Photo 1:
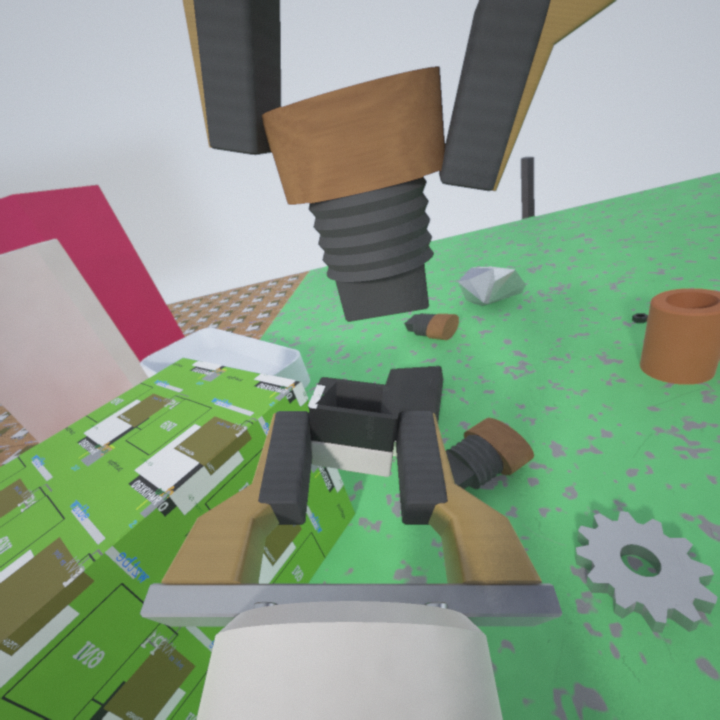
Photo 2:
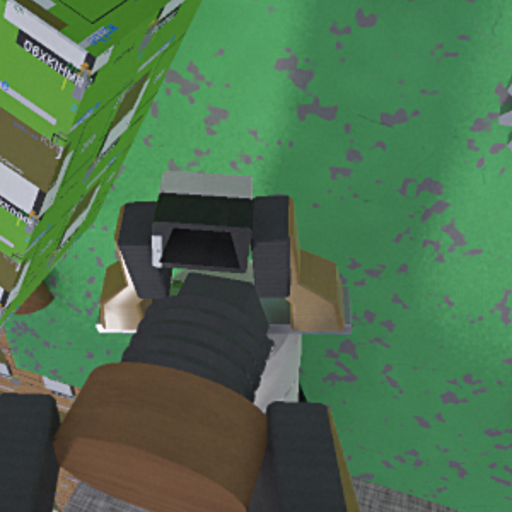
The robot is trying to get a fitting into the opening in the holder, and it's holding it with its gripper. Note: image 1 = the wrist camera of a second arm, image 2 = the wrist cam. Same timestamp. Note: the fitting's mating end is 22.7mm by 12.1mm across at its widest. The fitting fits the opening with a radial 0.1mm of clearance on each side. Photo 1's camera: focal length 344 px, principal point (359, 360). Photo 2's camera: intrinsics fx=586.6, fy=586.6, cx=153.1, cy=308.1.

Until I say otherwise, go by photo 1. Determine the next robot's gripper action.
Swing the fitting's tail end 14 degrees right, pivoting on its tip. Roll it 6 degrees clockwise, as seen from its tail end. Move the fitting 0.72 cm left and 0.77 cm closer to the camera. Then guide it straight in.
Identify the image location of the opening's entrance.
(356, 396)
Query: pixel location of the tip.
(386, 306)
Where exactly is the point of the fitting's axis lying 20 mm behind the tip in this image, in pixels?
(373, 235)
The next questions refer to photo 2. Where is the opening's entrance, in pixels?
(200, 248)
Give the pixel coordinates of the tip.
(222, 295)
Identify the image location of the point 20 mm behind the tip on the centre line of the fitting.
(194, 360)
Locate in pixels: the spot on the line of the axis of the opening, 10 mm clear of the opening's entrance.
(197, 272)
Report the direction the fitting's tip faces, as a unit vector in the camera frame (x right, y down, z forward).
[0.36, -0.69, 0.63]
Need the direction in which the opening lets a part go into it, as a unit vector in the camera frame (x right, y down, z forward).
[0.13, -0.70, 0.70]
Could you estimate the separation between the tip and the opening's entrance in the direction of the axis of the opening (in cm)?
2.69
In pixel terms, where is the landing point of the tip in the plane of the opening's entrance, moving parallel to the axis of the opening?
(226, 225)
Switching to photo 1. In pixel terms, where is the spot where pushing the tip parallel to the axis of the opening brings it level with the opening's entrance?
(380, 383)
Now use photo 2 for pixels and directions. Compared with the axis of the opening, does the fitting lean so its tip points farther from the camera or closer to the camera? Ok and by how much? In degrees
3 degrees closer
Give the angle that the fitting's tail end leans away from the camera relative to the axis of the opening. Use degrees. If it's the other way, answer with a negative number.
+3
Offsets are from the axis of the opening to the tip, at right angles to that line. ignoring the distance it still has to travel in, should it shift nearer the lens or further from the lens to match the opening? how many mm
further from the lens, 8.3 mm
